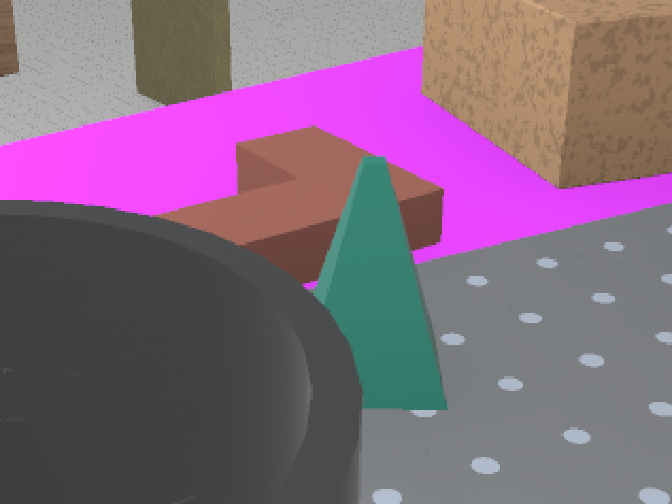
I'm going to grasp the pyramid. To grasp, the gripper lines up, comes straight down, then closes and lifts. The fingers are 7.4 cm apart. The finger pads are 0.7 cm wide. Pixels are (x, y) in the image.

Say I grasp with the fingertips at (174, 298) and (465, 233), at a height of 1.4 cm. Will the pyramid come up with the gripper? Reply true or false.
false
